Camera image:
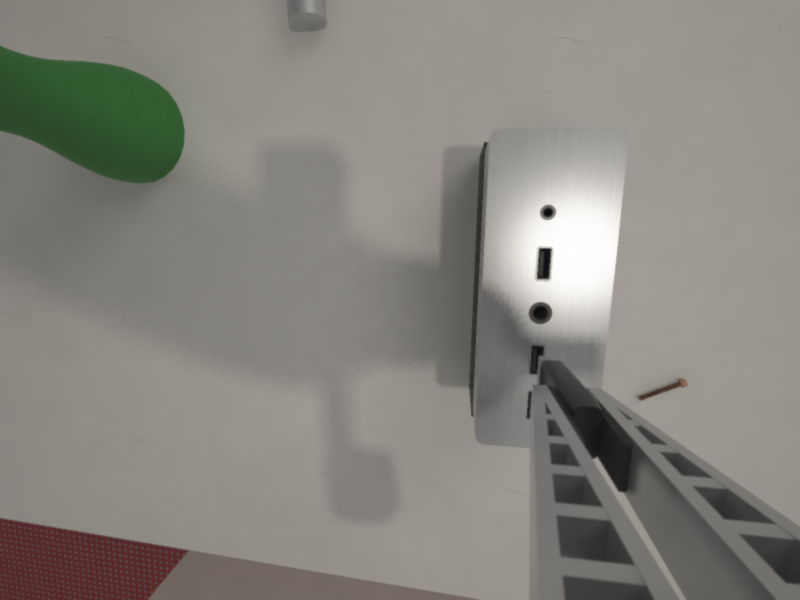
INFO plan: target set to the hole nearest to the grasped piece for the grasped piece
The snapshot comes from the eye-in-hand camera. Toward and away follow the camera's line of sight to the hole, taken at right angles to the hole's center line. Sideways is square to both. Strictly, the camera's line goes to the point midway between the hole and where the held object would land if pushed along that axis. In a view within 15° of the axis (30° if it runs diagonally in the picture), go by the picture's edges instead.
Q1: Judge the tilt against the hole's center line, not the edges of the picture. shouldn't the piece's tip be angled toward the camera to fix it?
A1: yes

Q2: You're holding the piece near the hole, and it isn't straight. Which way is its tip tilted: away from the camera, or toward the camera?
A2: away

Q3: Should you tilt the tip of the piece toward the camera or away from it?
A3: toward

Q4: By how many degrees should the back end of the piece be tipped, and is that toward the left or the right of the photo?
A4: 2°, toward the left.
